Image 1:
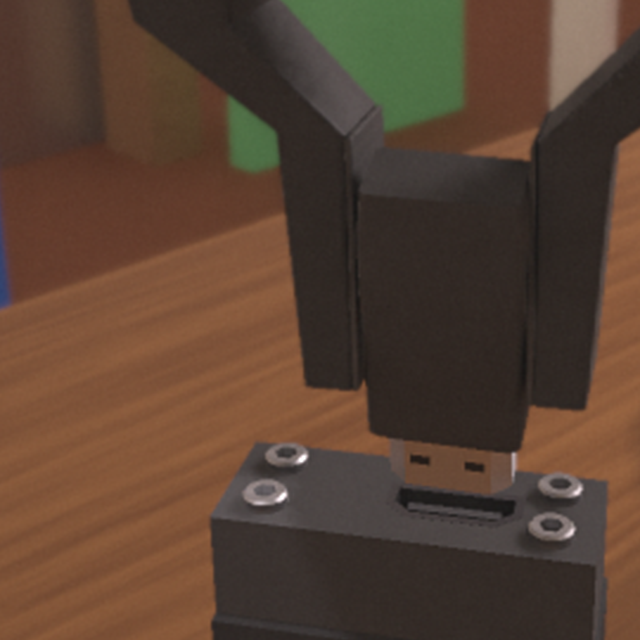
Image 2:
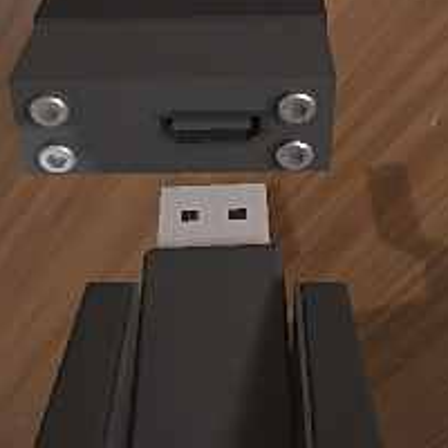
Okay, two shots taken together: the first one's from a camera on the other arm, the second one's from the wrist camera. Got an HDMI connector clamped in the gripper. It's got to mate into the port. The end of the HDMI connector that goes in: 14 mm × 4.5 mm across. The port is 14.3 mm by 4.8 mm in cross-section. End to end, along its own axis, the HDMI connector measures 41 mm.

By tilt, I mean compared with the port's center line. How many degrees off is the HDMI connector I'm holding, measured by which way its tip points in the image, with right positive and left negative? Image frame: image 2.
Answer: -2°
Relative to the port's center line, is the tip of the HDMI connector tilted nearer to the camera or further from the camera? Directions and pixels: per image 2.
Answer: Nearer
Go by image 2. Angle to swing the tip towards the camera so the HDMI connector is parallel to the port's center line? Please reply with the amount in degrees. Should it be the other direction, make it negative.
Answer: -14
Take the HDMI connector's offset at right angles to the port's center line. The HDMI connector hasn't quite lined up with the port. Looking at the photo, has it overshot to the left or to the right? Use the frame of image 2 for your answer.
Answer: It has overshot to the right.
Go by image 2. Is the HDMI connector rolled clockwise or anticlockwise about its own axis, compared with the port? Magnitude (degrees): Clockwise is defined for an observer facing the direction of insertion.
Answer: 0°
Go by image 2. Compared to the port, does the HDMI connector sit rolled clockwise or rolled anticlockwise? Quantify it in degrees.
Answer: 0°
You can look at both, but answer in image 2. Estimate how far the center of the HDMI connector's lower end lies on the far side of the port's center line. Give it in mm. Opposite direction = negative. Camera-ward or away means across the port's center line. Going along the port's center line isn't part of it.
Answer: 4.5
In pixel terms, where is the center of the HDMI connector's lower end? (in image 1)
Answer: [451, 476]
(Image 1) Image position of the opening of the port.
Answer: [454, 505]
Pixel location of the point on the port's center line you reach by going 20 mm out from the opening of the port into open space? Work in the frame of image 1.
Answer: [455, 354]
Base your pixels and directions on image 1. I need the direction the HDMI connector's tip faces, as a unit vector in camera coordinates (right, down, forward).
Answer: [0.04, 0.83, 0.56]
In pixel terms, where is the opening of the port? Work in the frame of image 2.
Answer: [211, 129]
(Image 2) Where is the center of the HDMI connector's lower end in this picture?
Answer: [214, 191]
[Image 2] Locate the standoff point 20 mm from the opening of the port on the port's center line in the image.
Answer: [205, 256]
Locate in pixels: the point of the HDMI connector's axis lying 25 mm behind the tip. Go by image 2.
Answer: [214, 418]
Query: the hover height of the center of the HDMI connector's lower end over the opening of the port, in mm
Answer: 6.9 mm
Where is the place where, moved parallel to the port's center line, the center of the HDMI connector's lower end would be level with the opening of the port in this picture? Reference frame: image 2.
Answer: [215, 153]
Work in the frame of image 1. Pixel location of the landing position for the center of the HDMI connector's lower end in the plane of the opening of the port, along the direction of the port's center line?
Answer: [451, 527]
